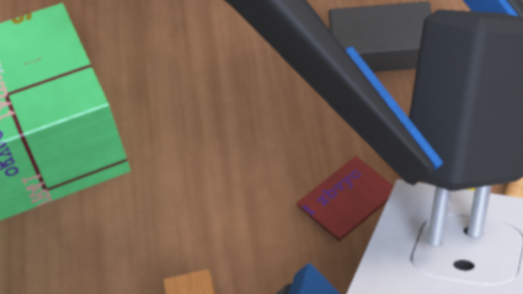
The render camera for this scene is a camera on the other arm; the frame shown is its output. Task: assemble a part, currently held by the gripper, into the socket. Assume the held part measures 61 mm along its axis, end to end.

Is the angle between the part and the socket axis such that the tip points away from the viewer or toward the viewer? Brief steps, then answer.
If it were straight, the part would be seen about 61° from end-on
It's seen about 75° from end-on
Its back end leans 75 - 61 = 14° away from the viewer, so its tip points toward the viewer
So: Toward
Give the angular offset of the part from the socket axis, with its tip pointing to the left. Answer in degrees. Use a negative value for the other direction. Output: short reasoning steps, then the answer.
Tip at (455, 240)
50 mm back along its center line: (486, 57)
If it were straight, that would be at (473, 67)
The difference has a component of 11.0 px to the right
At about 3.92 px/mm, that's 11.0 / 3.92 = 2.8 mm
Its back end leans asin(2.8 / 50) = 3° that way, so its tip points to the left
So: +3
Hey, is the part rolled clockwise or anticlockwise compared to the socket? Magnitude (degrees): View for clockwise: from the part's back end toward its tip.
28 degrees clockwise
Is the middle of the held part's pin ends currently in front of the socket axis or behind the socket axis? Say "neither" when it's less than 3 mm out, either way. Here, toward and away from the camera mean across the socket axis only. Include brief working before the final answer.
Tip at (455, 240), socket at (468, 247)
Gap along the axis ≈ 2.9 mm
Pushed straight in, it lands at (454, 250)
Its miss has a component of 3.7 px toward the viewer
Scale that way ≈ 1.84 px/mm
Offset = 3.7 / 1.84 = 2.0 mm
So: neither
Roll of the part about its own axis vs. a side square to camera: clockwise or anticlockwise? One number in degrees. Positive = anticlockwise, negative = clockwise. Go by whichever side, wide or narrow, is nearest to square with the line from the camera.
-33
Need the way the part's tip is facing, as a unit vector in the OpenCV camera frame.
[-0.16, 0.97, 0.18]
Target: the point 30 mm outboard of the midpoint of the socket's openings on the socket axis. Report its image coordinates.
(480, 147)
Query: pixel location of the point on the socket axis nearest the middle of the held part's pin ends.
(469, 238)
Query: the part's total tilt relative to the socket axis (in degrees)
15
